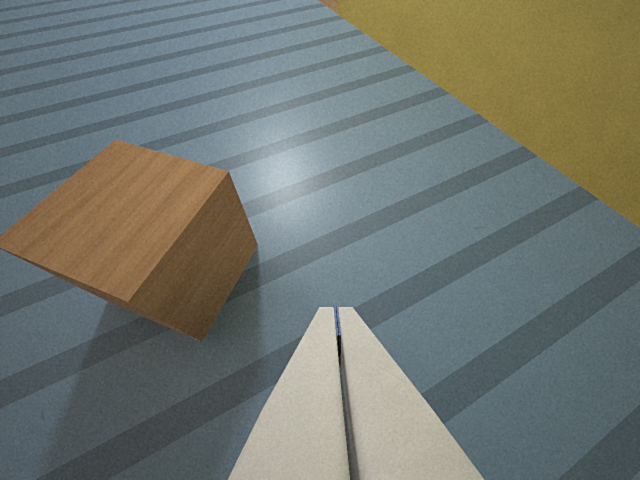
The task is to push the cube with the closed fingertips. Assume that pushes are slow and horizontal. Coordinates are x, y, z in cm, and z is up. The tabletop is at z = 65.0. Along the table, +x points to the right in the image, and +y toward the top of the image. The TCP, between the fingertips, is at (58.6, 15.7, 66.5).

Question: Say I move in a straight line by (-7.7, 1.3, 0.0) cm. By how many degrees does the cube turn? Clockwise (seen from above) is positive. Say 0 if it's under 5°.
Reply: 26

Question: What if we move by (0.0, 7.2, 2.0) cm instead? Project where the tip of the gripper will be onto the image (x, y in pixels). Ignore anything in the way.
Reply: (332, 168)

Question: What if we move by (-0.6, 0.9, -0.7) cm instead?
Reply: (321, 303)

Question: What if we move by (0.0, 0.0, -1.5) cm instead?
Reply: (334, 327)
